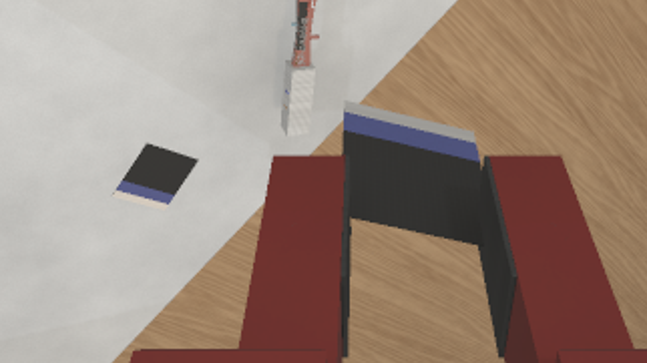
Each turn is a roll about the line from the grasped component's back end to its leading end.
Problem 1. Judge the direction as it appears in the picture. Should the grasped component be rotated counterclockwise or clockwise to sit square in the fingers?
counterclockwise
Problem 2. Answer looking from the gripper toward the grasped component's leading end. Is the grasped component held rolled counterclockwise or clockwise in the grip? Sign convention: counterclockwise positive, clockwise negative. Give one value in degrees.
-17
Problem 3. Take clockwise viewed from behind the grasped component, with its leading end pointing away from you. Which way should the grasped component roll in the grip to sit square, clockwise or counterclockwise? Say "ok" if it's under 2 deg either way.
counterclockwise
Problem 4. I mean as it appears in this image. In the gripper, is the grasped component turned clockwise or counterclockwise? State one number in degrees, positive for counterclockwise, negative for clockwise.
-17
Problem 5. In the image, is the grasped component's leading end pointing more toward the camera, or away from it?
away
